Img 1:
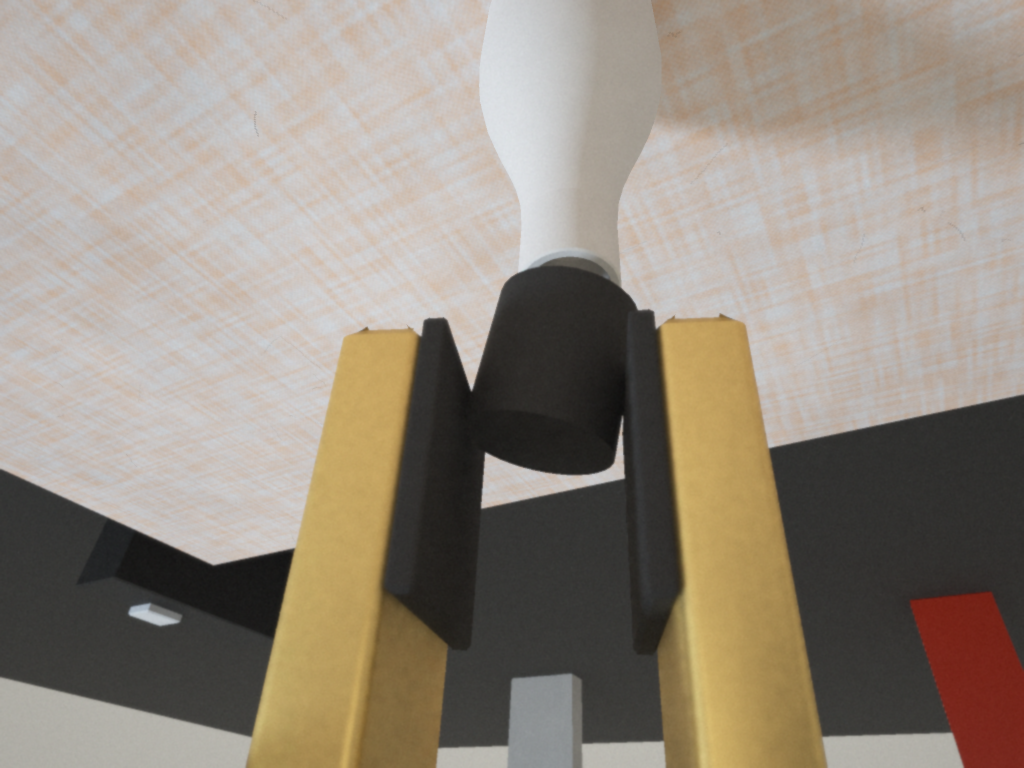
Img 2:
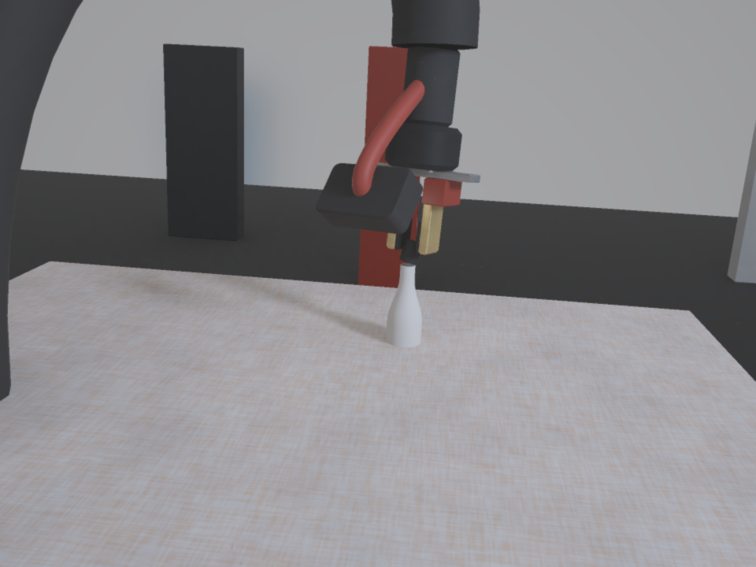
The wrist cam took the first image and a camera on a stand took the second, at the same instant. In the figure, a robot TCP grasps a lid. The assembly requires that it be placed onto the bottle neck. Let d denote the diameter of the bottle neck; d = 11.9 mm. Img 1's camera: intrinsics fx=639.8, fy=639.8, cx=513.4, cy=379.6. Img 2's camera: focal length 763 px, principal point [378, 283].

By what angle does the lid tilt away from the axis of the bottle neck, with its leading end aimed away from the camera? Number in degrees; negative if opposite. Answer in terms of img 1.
-10

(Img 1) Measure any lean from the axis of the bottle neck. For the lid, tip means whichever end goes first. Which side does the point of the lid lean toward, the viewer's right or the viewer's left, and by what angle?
The viewer's right, 11°

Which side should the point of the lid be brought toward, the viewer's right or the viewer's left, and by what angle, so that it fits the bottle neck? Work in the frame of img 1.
The viewer's left, 11°

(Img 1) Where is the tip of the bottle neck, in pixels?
[569, 289]

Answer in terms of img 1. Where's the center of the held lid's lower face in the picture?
[569, 308]

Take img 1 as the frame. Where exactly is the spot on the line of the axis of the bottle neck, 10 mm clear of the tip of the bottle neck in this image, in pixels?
[569, 356]

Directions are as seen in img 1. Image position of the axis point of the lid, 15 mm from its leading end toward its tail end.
[540, 429]

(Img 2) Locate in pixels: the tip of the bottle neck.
[407, 265]

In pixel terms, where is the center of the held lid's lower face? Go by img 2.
[408, 261]

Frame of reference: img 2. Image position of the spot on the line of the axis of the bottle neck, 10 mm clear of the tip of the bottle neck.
[408, 253]

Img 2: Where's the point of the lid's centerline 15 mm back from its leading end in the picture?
[413, 243]

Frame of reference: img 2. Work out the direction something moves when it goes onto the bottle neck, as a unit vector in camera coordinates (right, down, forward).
[-0.05, 0.96, 0.28]

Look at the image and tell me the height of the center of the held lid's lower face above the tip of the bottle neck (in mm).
3.0 mm

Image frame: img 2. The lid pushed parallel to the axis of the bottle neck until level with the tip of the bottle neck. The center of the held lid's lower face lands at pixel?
[407, 265]

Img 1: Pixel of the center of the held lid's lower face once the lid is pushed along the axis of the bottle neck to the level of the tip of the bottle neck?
[569, 289]
